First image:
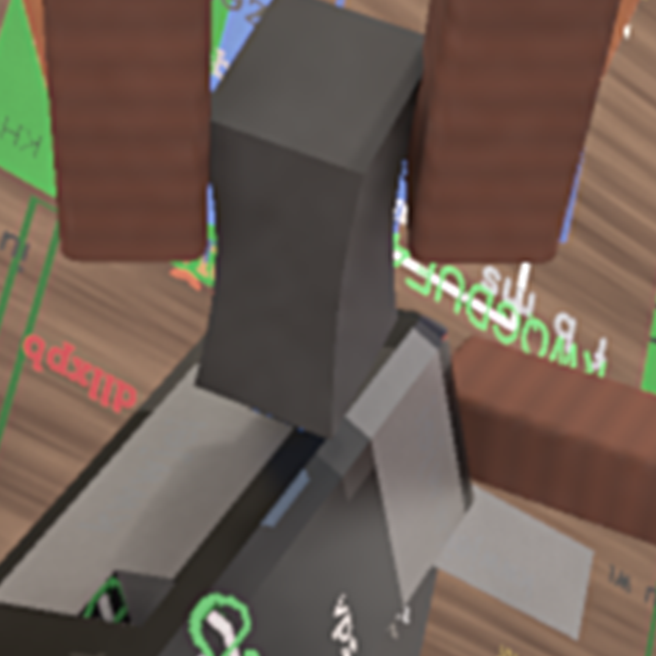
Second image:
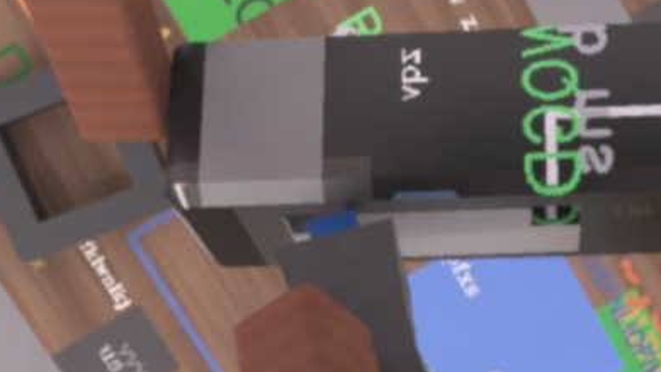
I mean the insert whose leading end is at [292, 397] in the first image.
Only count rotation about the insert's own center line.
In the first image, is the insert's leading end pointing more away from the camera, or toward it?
away

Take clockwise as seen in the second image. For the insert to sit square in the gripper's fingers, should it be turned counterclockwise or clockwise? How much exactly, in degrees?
25° counterclockwise

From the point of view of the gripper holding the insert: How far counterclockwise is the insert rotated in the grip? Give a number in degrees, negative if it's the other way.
-25
